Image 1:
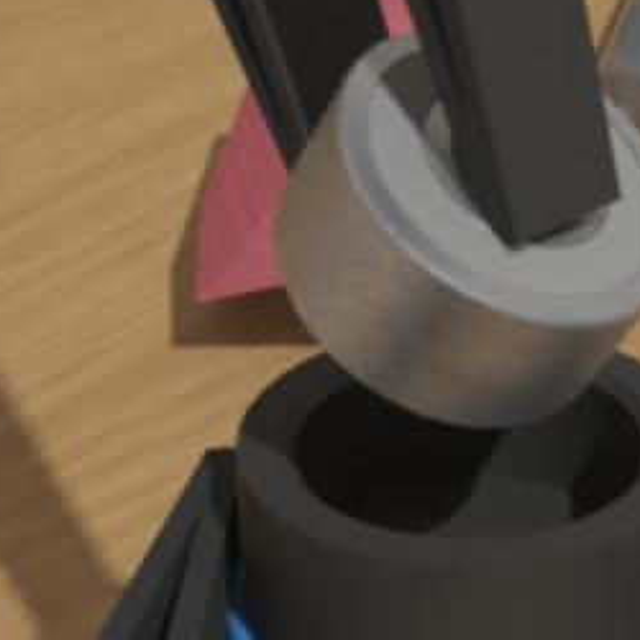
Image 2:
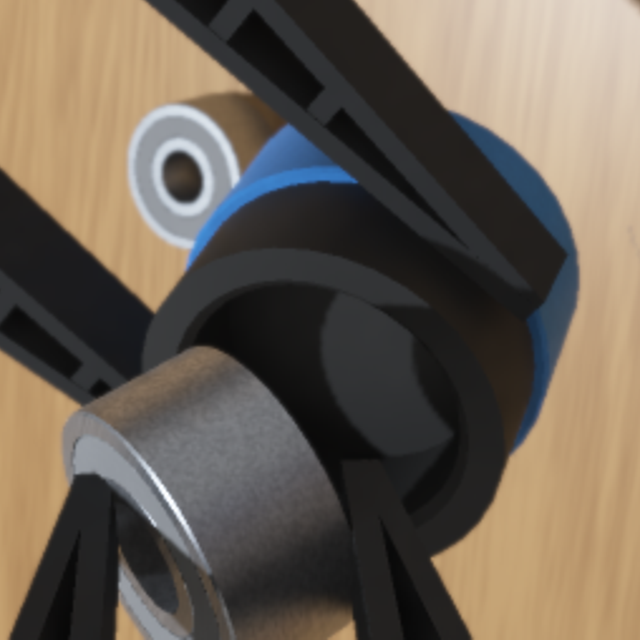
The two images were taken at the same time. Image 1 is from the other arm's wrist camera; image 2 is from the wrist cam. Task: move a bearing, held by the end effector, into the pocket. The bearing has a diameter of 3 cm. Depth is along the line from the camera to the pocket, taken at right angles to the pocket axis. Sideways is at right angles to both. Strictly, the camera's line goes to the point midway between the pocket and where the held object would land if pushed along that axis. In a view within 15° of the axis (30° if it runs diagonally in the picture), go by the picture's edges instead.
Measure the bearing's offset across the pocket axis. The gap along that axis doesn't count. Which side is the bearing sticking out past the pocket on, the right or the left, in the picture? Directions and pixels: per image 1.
left

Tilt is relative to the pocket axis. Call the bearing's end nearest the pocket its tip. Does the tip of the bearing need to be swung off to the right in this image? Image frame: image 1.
Yes.

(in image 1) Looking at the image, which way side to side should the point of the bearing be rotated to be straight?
Right

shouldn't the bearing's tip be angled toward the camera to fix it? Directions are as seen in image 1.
yes

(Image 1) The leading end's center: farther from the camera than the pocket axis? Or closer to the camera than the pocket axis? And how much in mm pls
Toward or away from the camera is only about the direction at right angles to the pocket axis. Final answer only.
closer, 1.7 mm

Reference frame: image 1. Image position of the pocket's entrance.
[469, 429]

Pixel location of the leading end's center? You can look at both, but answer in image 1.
[443, 270]

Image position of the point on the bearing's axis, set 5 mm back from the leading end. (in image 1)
[468, 233]

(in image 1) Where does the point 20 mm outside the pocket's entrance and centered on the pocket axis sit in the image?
[467, 216]

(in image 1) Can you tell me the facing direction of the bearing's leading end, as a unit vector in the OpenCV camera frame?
[-0.42, 0.69, 0.59]

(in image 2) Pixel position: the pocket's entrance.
[316, 414]

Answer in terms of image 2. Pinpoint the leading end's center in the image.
[262, 486]

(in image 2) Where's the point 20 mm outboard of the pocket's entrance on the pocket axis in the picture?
[250, 535]

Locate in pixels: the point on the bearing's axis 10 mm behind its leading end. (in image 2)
[178, 537]

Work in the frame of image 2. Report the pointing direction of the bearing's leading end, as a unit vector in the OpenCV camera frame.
[0.82, -0.36, 0.45]

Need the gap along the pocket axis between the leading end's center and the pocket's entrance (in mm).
15.8 mm

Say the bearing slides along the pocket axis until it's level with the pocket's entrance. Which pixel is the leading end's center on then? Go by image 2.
[314, 393]

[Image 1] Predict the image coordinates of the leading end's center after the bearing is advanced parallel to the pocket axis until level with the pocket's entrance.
[445, 439]
